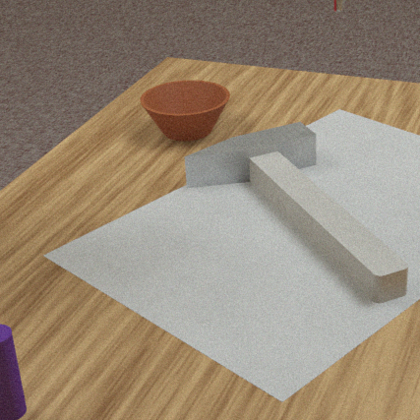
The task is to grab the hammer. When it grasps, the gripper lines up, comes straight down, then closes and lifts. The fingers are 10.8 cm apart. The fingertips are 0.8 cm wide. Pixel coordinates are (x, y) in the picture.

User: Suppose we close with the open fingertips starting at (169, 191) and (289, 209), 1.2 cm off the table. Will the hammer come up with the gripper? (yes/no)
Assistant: no
